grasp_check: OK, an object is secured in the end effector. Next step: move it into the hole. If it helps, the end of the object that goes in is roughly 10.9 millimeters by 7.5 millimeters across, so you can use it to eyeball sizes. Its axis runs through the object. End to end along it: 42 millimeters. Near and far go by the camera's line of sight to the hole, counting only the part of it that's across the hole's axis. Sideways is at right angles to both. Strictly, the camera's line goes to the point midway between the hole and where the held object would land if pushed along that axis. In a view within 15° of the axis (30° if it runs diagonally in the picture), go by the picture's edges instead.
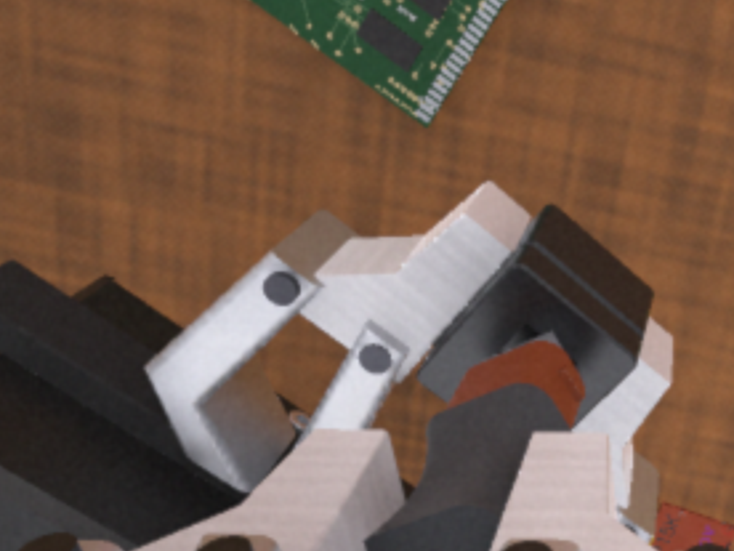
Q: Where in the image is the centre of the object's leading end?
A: (532, 366)

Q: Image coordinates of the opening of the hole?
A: (525, 371)

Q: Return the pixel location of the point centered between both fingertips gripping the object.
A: (473, 498)

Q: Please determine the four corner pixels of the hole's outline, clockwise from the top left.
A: (526, 322), (577, 363), (524, 416), (474, 378)

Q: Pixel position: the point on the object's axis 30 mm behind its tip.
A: (475, 496)

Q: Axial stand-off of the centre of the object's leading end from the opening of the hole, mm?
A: 0.2 mm

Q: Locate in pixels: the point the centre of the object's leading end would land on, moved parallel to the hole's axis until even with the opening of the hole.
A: (532, 365)

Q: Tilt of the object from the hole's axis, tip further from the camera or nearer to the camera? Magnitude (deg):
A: 0°

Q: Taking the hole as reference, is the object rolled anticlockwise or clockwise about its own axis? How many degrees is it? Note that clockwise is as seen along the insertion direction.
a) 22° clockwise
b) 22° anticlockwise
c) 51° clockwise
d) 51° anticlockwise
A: a

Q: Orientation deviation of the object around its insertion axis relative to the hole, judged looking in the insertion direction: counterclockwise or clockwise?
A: clockwise

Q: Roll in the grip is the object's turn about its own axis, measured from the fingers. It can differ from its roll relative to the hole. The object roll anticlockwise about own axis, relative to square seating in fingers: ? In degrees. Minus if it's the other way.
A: 24

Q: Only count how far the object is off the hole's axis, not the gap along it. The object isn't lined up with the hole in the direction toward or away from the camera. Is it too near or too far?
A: Too near

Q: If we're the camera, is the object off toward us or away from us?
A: toward us
